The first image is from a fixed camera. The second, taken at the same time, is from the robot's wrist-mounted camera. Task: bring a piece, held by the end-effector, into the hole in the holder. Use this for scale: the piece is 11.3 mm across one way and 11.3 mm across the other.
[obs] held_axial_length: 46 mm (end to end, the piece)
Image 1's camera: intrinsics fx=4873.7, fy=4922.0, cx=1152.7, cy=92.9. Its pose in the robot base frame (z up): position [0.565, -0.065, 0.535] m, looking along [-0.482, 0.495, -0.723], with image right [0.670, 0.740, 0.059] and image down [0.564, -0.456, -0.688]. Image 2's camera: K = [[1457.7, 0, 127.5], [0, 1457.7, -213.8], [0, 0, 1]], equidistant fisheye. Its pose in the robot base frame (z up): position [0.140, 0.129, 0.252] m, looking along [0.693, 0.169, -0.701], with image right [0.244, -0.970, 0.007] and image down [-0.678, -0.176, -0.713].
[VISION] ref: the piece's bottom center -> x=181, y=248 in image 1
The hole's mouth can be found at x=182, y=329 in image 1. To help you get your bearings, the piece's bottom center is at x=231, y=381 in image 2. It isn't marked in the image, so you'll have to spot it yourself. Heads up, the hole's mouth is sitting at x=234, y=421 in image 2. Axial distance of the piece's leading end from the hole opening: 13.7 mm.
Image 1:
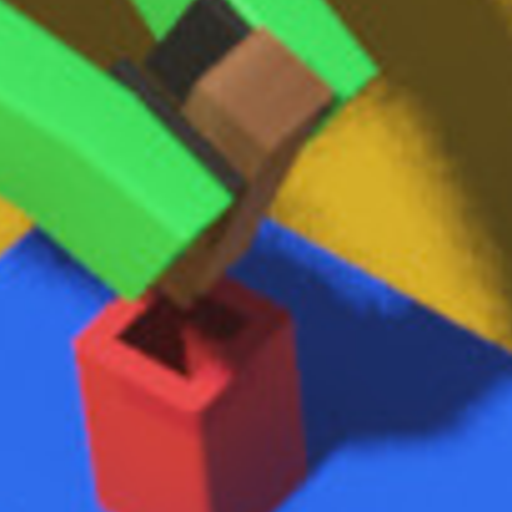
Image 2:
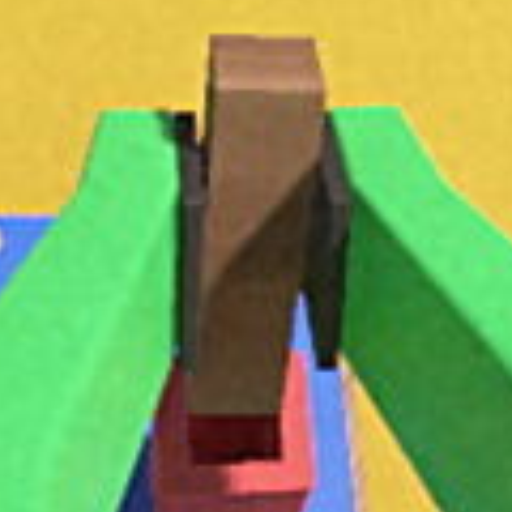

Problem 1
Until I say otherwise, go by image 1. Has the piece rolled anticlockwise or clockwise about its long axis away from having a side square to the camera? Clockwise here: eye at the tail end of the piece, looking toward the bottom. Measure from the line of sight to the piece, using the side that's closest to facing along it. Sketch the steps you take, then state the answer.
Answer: Across its bottom, its midline runs from x=147, y=216 to x=215, y=280
Square to the camera, that would run from x=139, y=227 to x=223, y=270
So it's rolled about 18° clockwise
So: clockwise
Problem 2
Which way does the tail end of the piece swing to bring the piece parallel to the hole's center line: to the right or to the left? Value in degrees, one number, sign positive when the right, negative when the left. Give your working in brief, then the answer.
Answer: Bottom at x=181, y=248
30 mm back along its center line: x=235, y=145
If it were straight, that would be at x=159, y=77
The difference has a component of 66.1 px to the right
At about 8.68 px/mm, that's 66.1 / 8.68 = 7.6 mm
Its tail end leans asin(7.6 / 30) = 15° that way, so its bottom points to the left
So: -15
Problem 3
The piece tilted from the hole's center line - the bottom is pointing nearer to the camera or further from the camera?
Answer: further
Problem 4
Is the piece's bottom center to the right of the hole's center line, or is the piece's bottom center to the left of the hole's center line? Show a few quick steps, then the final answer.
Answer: Bottom at x=181, y=248, hole at x=182, y=329
Gap along the axis ≈ 13.7 mm
Pushed straight in, it lands at x=190, y=322
Its miss has a component of 8.8 px to the right
Scale that way ≈ 8.22 px/mm
Offset = 8.8 / 8.22 = 1.1 mm
So: right
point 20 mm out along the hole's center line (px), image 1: x=168, y=220
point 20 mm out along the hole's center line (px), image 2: x=246, y=362
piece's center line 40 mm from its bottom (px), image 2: x=262, y=109
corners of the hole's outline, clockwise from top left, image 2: x=185, y=380, x=277, y=377, x=284, y=461, x=189, y=466
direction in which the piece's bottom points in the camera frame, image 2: [-0.05, 0.94, 0.34]
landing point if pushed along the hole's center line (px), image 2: x=224, y=420
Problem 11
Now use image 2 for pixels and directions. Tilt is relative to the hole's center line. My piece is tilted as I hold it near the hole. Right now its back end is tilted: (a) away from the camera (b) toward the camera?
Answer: a
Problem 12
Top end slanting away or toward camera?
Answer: away
